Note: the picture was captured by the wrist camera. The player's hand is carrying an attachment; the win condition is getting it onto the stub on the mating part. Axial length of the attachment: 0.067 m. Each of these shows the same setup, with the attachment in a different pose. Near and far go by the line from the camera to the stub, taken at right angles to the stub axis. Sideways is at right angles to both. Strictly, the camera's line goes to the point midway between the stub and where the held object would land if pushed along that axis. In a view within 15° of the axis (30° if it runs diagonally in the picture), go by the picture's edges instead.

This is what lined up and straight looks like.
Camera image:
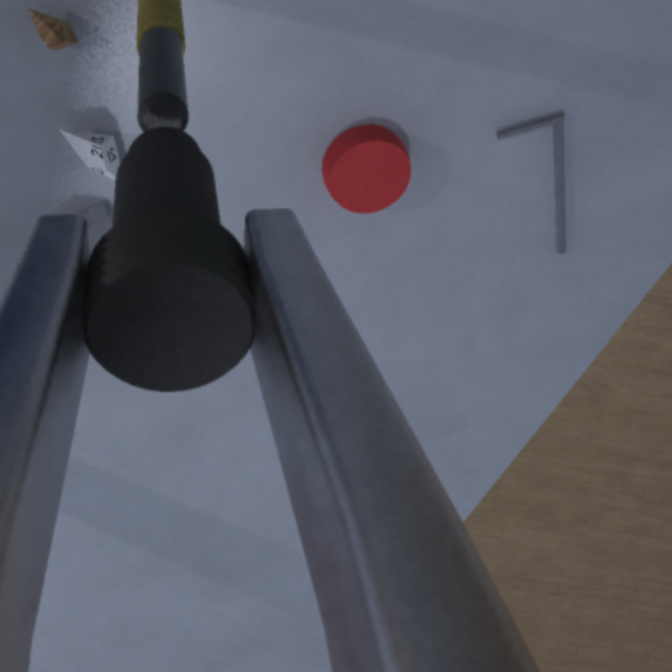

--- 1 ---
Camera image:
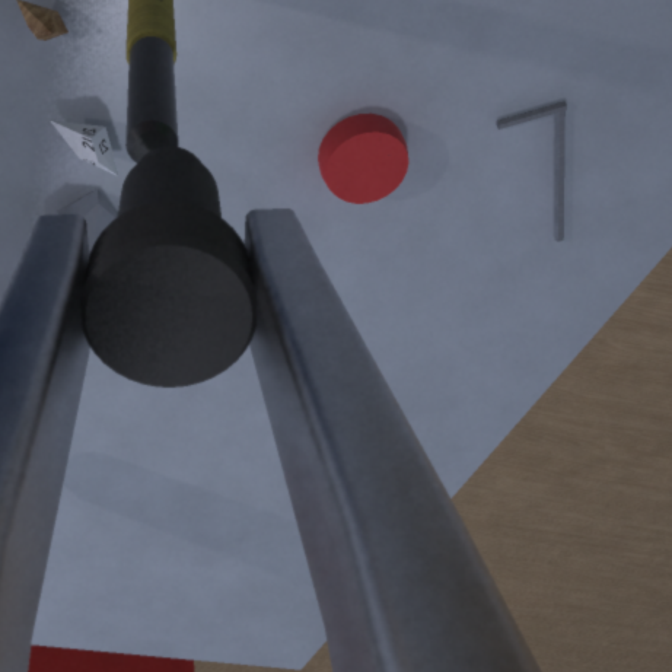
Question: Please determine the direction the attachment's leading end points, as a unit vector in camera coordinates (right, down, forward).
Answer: [-0.02, -0.52, 0.85]

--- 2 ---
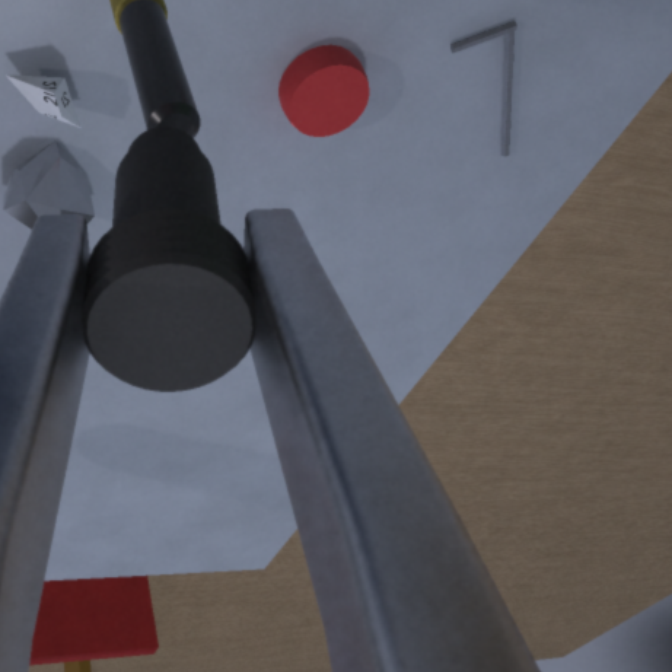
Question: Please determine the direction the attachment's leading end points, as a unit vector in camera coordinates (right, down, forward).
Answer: [-0.04, -0.62, 0.78]

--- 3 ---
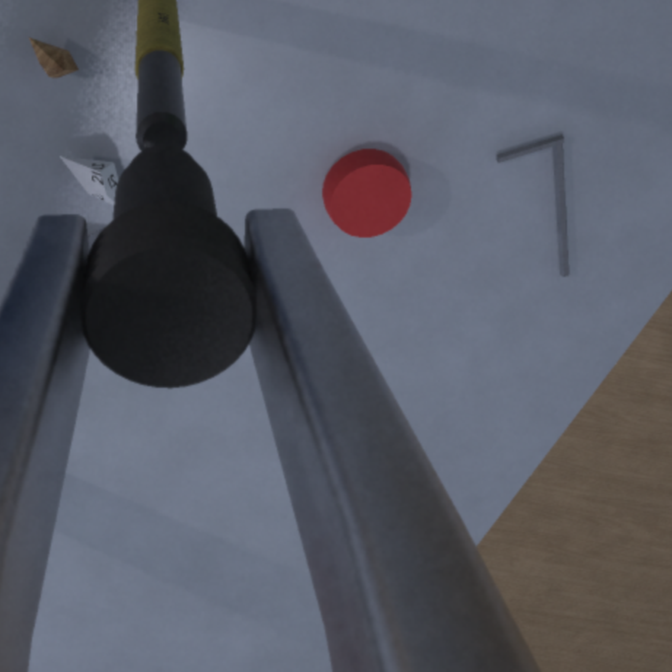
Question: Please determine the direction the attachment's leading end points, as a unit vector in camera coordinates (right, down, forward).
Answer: [-0.04, -0.53, 0.85]

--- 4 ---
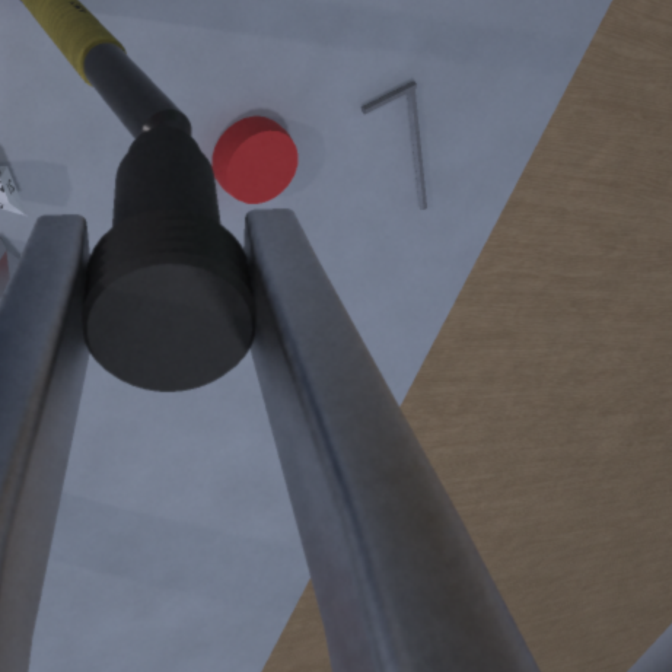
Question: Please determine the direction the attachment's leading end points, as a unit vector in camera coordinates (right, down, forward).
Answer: [-0.04, -0.62, 0.78]

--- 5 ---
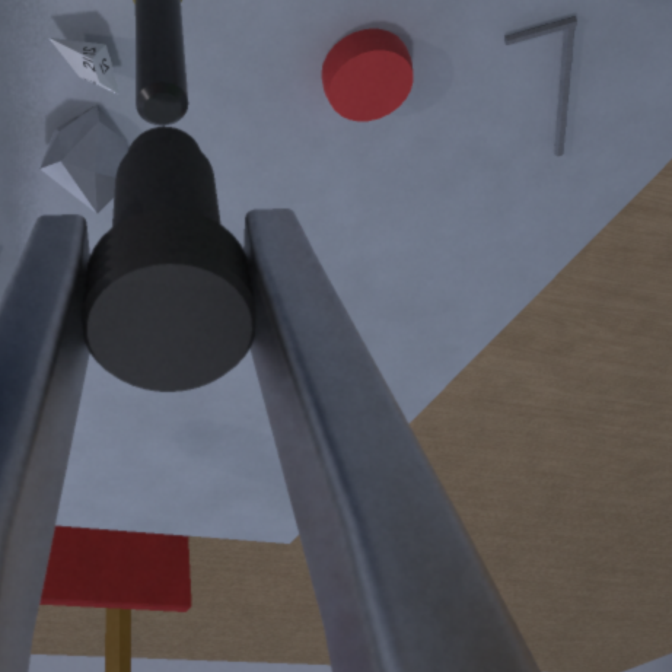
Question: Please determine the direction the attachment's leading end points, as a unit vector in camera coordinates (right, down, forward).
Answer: [-0.04, -0.62, 0.78]

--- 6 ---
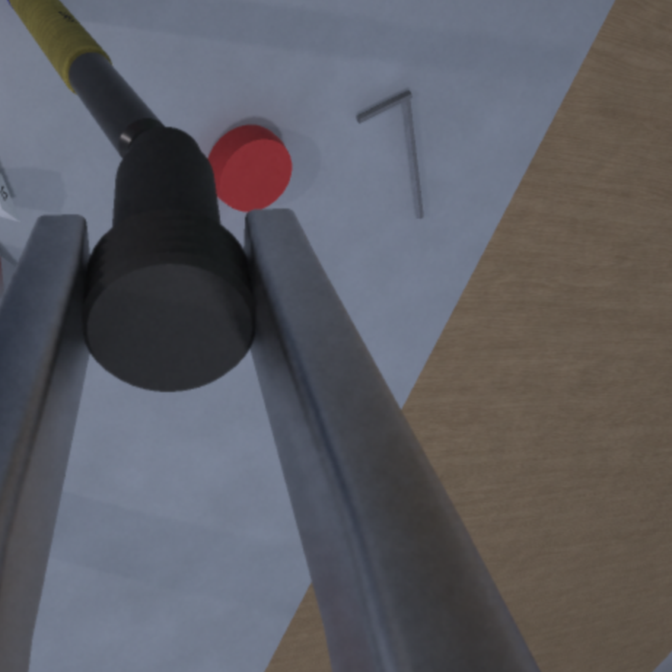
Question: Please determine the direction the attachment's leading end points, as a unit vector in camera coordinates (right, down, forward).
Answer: [-0.04, -0.62, 0.78]

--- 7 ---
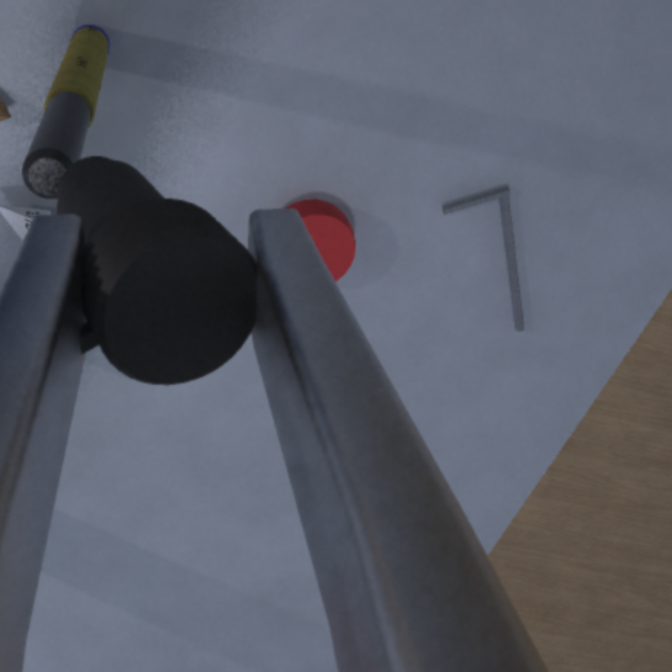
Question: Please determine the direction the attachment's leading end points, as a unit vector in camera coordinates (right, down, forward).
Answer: [-0.34, -0.46, 0.82]
